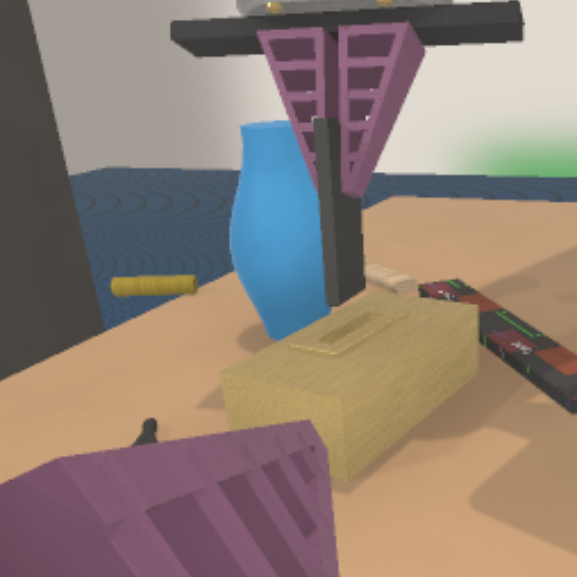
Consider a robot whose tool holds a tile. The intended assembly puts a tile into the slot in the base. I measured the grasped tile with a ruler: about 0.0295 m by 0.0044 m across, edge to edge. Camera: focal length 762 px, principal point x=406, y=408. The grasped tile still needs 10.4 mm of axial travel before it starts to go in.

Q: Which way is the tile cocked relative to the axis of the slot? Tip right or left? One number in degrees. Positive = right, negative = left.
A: -1
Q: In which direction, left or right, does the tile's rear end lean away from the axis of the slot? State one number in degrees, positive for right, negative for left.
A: 1
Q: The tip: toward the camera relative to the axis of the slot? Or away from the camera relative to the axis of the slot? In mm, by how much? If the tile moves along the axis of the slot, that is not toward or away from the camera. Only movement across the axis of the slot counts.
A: Hard to tell from this view: somewhere between 5 mm toward and 5 mm away. A closer look or another angle would help.
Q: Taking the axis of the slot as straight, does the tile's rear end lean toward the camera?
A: no
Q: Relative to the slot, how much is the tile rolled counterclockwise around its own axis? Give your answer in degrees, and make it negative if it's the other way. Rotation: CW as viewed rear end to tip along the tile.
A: 17
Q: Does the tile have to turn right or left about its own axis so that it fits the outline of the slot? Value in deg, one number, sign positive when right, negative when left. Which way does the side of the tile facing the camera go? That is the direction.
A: -17
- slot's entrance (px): x=351, y=326
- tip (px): x=347, y=297
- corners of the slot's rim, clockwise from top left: x=315, y=340, x=368, y=311, x=384, y=313, x=331, y=343
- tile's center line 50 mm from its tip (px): x=337, y=138
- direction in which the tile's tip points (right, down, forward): [0.04, 0.94, 0.33]
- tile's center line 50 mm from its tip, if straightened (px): x=333, y=139
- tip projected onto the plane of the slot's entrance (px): x=349, y=326
